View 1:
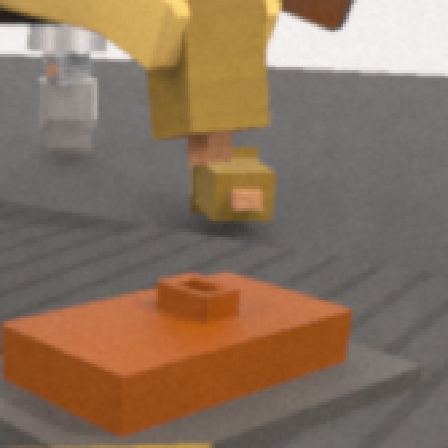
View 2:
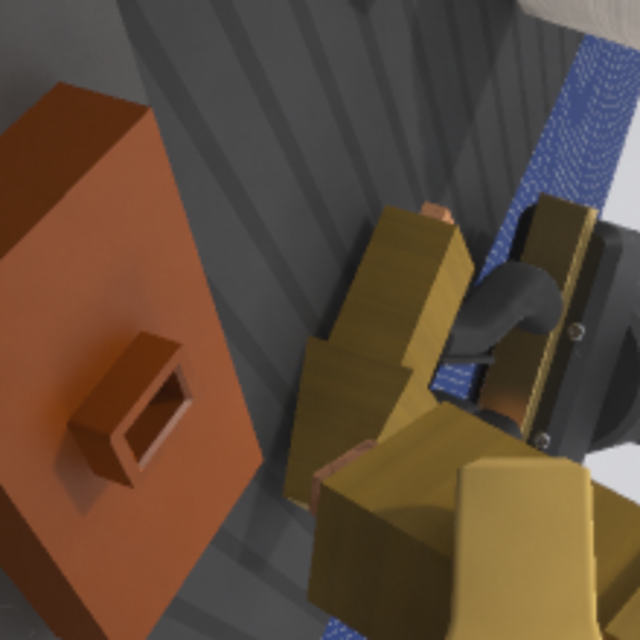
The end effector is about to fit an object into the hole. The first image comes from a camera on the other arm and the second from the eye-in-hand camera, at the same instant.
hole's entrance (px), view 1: x=198, y=284
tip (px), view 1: x=210, y=163
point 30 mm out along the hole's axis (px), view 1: x=207, y=143
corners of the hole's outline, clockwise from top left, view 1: x=171, y=281, x=191, y=276, x=226, y=287, x=206, y=292
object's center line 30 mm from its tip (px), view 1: x=200, y=7
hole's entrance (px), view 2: x=160, y=416
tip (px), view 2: x=338, y=474
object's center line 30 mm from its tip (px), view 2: x=549, y=597
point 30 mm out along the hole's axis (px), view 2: x=374, y=491
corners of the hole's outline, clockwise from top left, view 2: x=177, y=369, x=190, y=400, x=142, y=465, x=127, y=434
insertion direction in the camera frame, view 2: [-0.93, -0.30, 0.20]
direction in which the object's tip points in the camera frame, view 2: [-0.84, -0.44, 0.33]
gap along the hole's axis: 26 mm
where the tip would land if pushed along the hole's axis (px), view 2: x=153, y=410
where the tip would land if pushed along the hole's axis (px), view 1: x=203, y=282
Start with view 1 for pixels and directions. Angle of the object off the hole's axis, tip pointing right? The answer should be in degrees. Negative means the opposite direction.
8
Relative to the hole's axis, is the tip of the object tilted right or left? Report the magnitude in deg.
right, 8°
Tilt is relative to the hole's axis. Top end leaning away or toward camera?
away
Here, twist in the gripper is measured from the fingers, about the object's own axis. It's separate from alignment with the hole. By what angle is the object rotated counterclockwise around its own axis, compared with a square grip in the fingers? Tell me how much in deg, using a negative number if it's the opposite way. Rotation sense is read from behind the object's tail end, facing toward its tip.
-25
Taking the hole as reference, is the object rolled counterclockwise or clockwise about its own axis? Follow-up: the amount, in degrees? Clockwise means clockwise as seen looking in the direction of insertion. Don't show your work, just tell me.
clockwise, 22°
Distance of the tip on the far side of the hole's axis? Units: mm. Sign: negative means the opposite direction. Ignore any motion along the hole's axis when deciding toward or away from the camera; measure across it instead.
2
